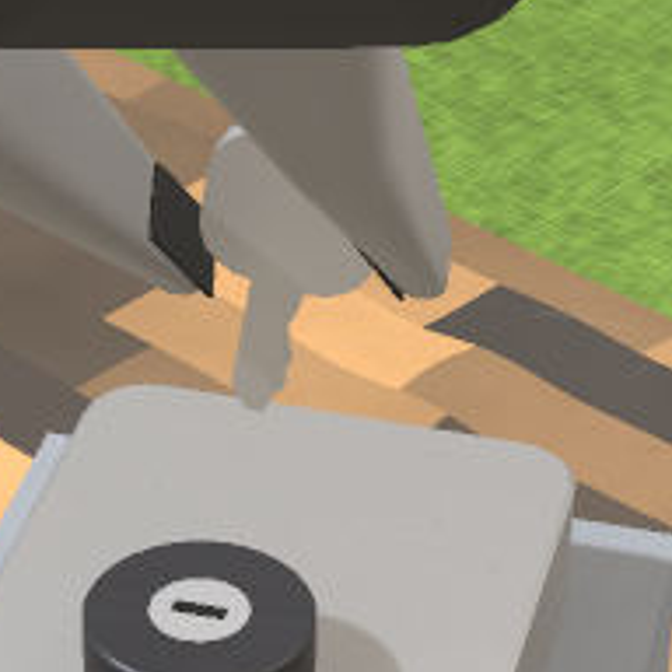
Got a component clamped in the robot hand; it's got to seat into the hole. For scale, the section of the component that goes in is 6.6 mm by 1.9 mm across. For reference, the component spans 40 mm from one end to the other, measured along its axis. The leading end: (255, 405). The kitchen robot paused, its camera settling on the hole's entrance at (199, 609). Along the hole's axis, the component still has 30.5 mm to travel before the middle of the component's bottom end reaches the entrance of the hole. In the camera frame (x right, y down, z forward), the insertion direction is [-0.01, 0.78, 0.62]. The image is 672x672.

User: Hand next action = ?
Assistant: Swing the component's tail end 8° left and 5° farther from the camera, pivoting on its leading end. Shift the component 6.8 mm left. Then push it straight in.
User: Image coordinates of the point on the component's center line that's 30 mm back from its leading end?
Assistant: (295, 204)
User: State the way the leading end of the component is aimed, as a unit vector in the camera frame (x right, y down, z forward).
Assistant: [-0.16, 0.72, 0.68]
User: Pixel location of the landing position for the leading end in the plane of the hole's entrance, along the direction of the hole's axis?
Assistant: (254, 607)
